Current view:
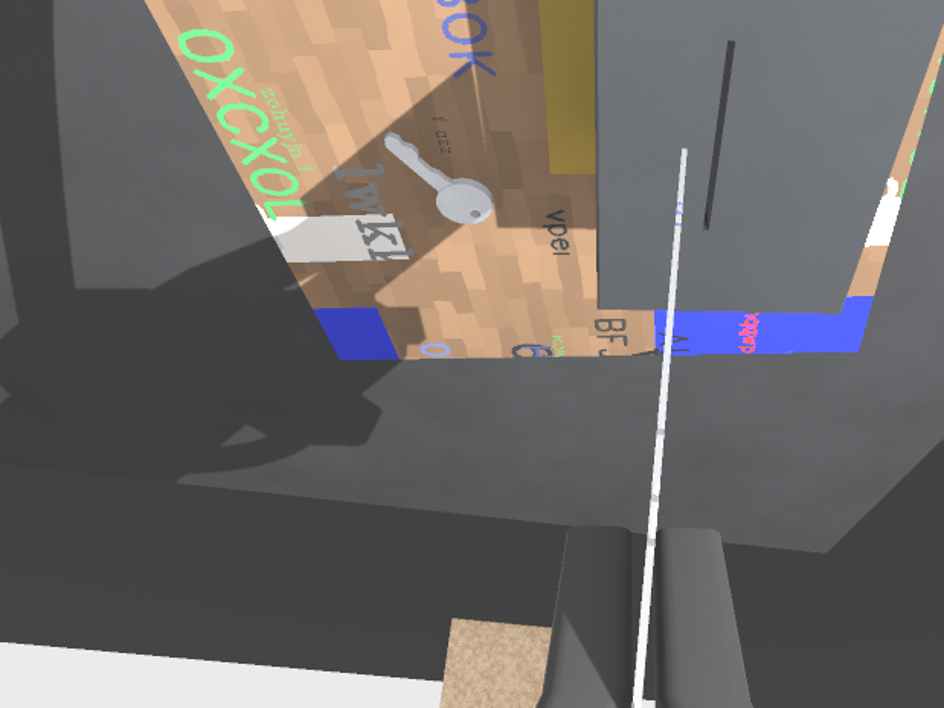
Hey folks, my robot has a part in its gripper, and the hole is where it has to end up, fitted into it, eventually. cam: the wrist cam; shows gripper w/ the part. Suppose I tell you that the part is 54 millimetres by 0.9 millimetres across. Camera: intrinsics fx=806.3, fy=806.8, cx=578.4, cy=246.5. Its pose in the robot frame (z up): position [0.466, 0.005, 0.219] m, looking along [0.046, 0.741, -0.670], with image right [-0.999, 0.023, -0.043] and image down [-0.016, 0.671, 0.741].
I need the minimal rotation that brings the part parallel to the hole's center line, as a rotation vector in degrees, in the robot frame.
[0, -6, 0]
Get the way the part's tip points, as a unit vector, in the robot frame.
[-0.10, 0.00, -0.99]
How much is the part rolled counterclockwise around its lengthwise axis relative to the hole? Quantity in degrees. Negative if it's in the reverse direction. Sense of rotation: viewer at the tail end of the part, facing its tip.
1
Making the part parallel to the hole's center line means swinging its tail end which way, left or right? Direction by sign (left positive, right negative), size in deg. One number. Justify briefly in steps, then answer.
Tip at x=676, y=252
50 mm back along its center line: x=656, y=490
If it were straight, that would be at x=688, y=492
The difference has a component of 32.2 px left
At about 6.44 px/mm, that's 32.2 / 6.44 = 5.0 mm
Its tail end leans asin(5.0 / 50) = 6° that way, so its tip points right
Answer: -6
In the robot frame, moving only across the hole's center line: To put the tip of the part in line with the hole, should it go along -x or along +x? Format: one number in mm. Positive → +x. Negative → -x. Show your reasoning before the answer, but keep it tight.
Move right ≈ 10.1 mm, along [-0.99, -0.14, 0.00]
Move to the far side ≈ 1.5 mm, along [-0.14, 0.99, 0.00]
x: 10.1 × -0.99 + 1.5 × -0.14 = -10.2 mm
Answer: -10.2
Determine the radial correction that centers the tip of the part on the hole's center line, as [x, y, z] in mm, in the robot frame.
[-10.3, 0.1, 0.0]
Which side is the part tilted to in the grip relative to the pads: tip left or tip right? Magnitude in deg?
right, 6 degrees
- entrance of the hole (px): x=717, y=146
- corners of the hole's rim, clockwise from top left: x=727, y=44, x=735, y=44, x=709, y=228, x=703, y=228
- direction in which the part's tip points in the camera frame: [0.14, -0.74, 0.66]
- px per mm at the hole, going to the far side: 3.4
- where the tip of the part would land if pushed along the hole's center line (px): x=671, y=145
